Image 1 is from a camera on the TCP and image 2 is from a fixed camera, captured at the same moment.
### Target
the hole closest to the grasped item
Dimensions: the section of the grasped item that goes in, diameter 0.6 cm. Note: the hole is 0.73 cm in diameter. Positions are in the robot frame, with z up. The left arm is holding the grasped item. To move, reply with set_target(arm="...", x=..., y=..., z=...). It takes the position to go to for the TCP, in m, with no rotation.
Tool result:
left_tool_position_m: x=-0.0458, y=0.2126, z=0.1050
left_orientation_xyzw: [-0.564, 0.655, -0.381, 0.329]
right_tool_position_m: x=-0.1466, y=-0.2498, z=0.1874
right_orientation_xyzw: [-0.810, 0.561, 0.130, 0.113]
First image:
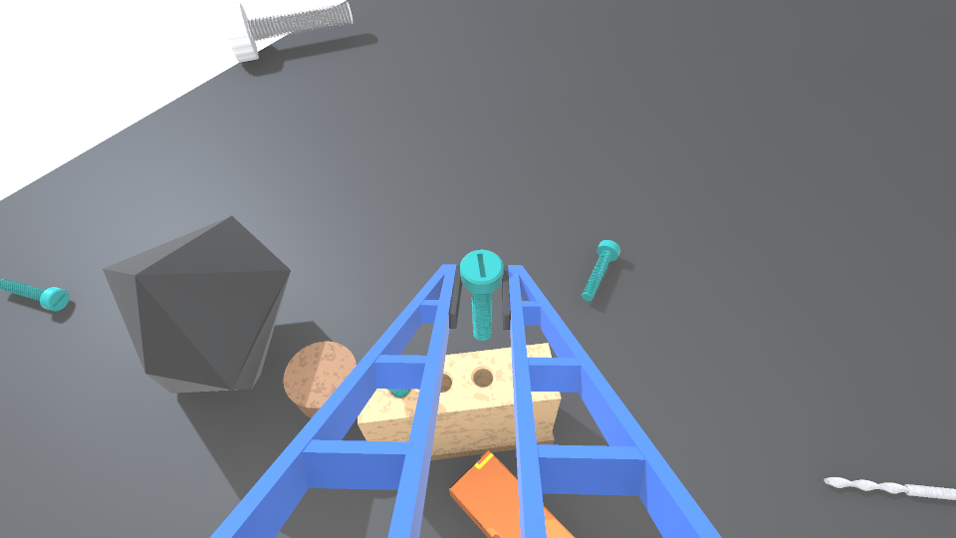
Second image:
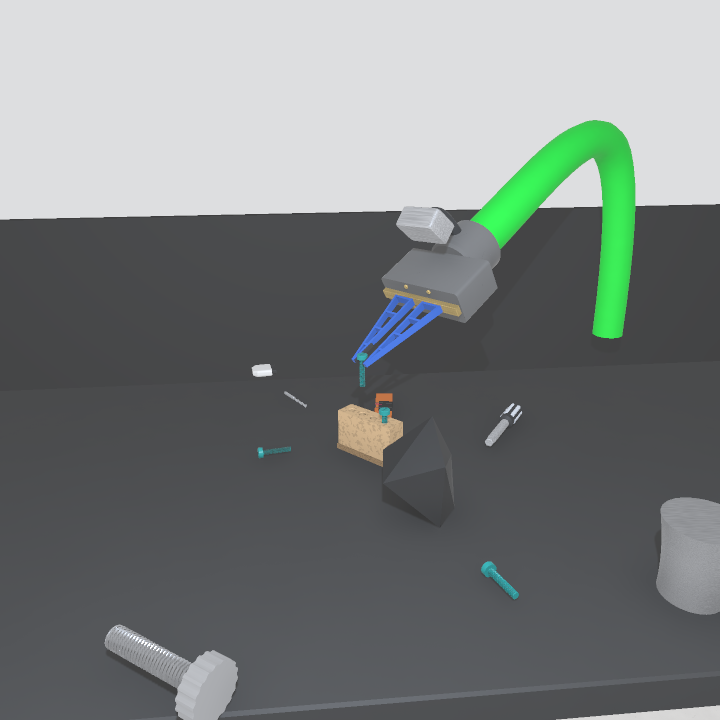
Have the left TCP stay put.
set_target(arm="left", x=-0.0458, y=0.2126, z=0.1050)
